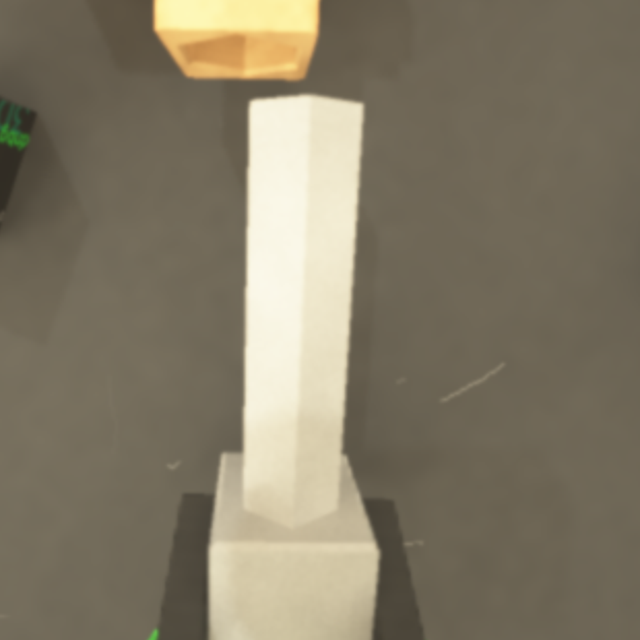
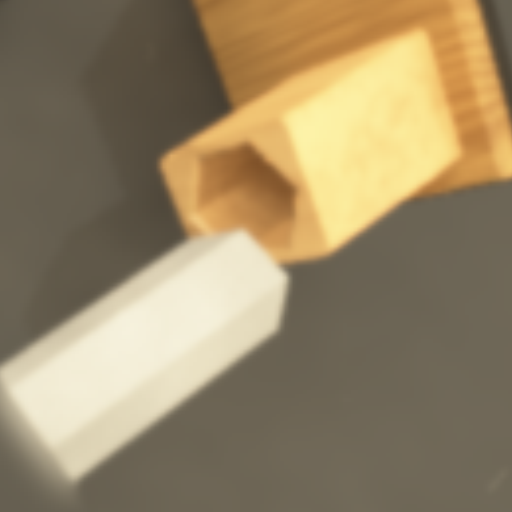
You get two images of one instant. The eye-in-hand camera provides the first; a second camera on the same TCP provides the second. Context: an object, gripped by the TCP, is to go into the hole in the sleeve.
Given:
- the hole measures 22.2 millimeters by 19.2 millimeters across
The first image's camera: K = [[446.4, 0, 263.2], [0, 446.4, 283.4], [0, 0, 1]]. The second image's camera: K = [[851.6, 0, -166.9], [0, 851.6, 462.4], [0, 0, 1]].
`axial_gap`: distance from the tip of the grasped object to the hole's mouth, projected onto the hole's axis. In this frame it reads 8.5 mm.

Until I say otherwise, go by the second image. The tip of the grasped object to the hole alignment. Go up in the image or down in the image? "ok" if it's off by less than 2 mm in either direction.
Up

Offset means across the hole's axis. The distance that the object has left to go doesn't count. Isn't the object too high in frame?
No

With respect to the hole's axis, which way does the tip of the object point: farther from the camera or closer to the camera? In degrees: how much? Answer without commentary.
0°

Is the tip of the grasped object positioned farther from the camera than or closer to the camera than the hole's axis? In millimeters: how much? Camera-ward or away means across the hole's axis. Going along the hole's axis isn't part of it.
Farther, 3 mm

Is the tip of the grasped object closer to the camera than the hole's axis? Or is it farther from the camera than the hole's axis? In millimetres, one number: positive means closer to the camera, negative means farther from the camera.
-3
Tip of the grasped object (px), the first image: (303, 108)
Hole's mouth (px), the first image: (241, 57)
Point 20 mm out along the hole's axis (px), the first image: (239, 173)
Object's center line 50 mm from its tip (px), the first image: (293, 370)
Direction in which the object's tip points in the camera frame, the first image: [0.02, -0.98, -0.19]
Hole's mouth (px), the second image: (240, 203)
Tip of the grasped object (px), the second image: (234, 283)
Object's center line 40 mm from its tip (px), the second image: (72, 397)
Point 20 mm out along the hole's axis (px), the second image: (162, 255)
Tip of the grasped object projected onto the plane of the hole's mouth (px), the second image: (265, 260)
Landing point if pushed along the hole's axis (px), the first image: (305, 58)
